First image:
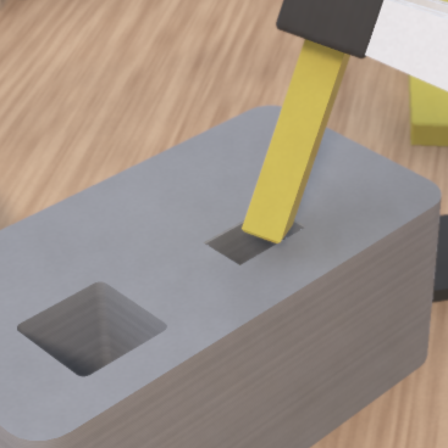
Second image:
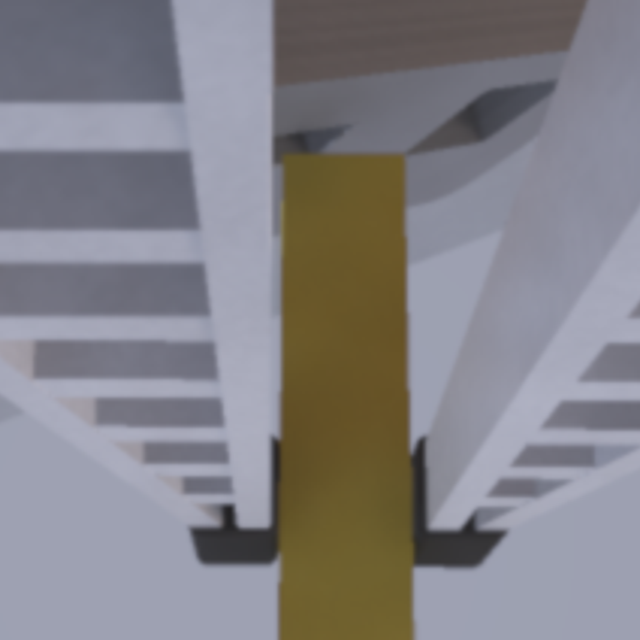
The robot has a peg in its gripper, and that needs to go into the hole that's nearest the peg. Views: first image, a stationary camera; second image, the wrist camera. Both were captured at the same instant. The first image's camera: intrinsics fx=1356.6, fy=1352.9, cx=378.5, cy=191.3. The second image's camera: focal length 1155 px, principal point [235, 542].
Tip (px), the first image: [267, 229]
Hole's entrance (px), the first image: [255, 234]
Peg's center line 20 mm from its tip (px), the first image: [303, 120]
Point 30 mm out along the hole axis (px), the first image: [254, 86]
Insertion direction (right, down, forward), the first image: [-0.05, 0.83, 0.56]
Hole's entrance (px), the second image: [284, 150]
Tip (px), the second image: [341, 166]
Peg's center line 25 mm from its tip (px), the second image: [342, 368]
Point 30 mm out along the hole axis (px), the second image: [377, 385]
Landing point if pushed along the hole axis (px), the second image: [325, 125]
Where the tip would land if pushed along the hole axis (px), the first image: [267, 253]

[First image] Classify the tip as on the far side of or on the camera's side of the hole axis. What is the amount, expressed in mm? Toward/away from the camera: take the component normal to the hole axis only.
5.6 mm to the camera's side

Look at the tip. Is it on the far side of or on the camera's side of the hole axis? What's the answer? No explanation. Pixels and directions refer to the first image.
Camera's side

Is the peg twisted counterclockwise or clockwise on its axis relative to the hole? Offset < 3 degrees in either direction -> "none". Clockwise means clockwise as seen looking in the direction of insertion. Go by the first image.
Counterclockwise

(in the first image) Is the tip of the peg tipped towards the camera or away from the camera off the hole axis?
Towards

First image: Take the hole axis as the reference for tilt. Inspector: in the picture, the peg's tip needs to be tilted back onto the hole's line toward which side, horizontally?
Right
